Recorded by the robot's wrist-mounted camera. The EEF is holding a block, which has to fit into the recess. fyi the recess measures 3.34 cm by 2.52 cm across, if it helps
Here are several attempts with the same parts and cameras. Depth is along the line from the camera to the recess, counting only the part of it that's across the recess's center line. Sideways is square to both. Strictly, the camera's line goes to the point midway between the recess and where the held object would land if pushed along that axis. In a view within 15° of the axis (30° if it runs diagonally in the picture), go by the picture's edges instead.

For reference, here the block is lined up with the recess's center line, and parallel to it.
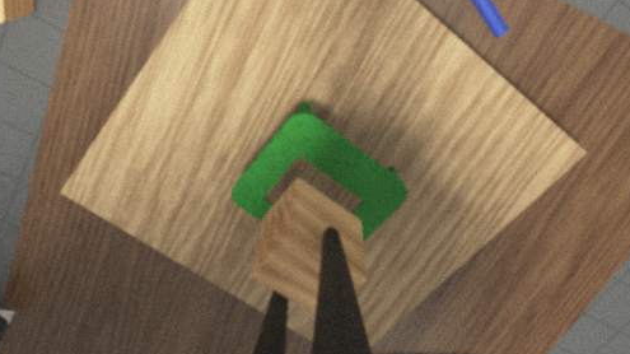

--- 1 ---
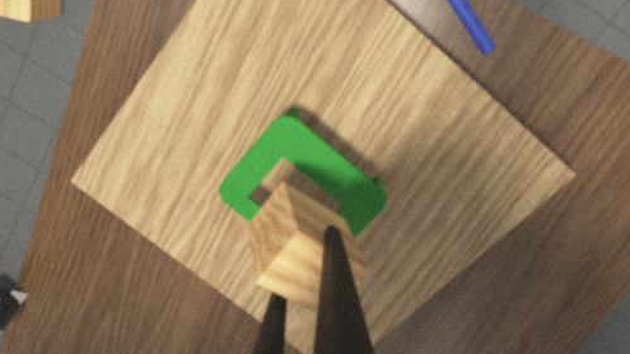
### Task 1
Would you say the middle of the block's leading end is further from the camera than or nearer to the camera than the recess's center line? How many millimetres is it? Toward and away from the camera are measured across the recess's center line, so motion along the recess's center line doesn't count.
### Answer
3.2 mm nearer

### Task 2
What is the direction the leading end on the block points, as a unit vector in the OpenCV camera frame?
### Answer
[-0.24, -0.38, 0.89]

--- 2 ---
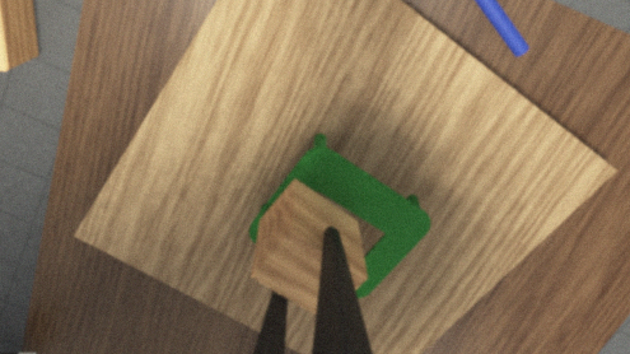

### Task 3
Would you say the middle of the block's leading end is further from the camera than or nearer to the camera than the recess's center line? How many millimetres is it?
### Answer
7.7 mm nearer

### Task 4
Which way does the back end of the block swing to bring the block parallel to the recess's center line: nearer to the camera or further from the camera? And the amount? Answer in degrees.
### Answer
1 degree further

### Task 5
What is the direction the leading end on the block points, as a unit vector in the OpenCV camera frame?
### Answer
[-0.06, -0.40, 0.92]

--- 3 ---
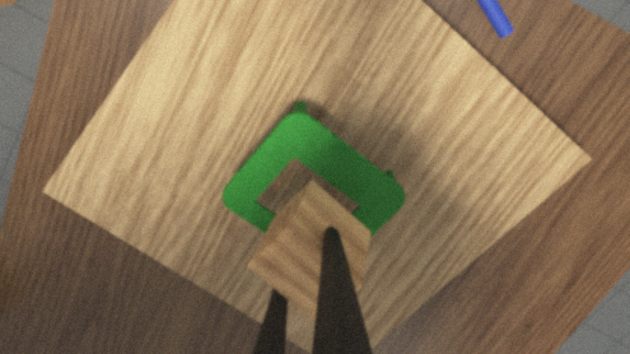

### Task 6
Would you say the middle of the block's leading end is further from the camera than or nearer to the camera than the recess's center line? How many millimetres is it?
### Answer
4.7 mm further

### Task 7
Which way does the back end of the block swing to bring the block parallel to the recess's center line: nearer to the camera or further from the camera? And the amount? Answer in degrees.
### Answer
4 degrees further

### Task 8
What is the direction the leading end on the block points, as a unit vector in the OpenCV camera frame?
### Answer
[0.14, -0.34, 0.93]

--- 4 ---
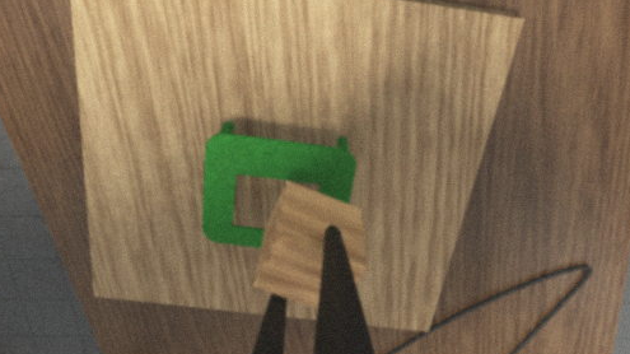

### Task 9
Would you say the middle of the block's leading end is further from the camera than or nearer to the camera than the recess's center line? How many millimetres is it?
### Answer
4.2 mm nearer

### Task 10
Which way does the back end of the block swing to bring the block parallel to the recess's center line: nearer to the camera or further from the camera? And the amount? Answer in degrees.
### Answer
1 degree further

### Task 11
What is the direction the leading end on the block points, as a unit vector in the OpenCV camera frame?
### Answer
[-0.01, -0.42, 0.91]

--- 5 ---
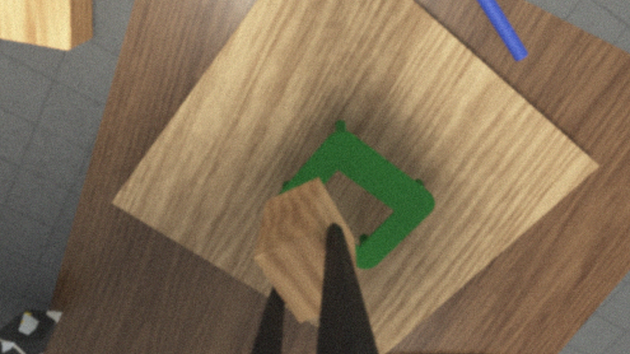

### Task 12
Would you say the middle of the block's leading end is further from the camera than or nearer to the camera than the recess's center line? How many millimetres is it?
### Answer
12.8 mm nearer

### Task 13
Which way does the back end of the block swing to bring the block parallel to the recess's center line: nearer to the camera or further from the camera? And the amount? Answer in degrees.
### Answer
0 degrees

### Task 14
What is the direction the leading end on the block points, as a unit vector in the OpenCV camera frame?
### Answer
[-0.01, -0.42, 0.91]

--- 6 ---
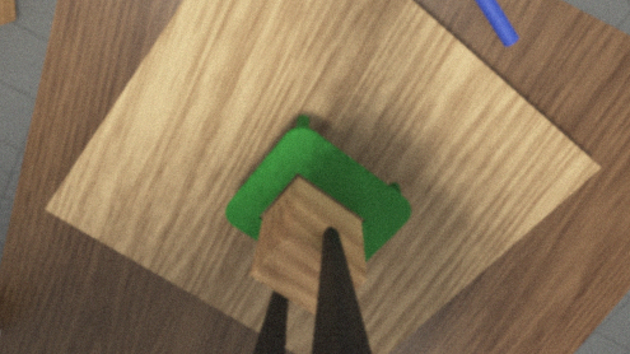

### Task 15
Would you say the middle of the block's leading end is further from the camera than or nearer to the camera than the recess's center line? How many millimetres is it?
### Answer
0.8 mm nearer

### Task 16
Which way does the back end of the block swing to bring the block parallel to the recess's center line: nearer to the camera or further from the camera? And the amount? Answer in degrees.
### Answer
0 degrees

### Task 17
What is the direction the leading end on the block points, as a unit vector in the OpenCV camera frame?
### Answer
[-0.01, -0.42, 0.91]

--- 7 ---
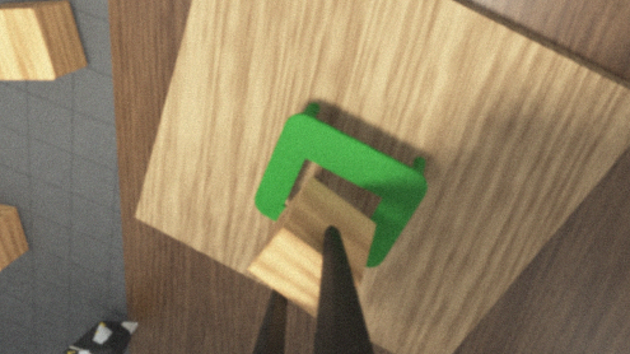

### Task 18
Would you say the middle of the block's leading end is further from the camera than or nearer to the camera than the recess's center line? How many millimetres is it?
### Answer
2.5 mm further

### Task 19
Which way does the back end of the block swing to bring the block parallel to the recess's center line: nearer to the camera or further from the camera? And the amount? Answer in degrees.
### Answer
2 degrees further

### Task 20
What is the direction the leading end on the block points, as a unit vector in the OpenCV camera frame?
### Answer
[0.20, -0.41, 0.89]
